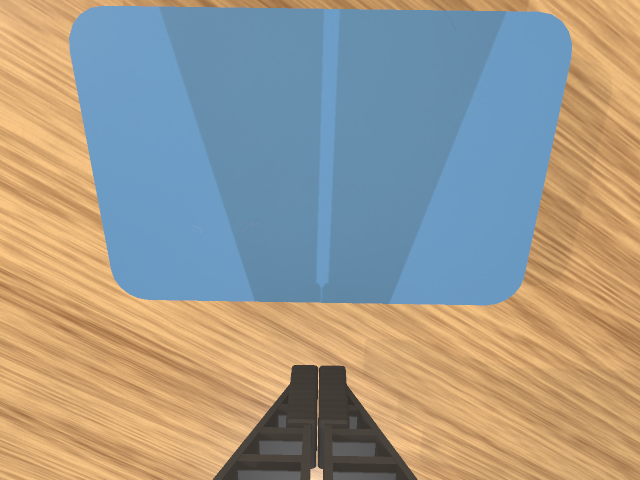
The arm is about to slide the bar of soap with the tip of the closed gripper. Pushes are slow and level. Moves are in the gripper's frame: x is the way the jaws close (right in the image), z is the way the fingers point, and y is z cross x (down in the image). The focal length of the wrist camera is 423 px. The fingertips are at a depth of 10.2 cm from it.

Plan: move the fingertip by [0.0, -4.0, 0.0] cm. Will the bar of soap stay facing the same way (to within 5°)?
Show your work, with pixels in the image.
The push goes from [318, 386] to [320, 231].
In the image, it goes mostly up.
The center of mass is at [319, 161]. Projected to the push's height, it's at [318, 169].
The push's line passes through the center of mass.
Pushing up, through the center of mass, slides it with almost no turn.
Answer: Yes.
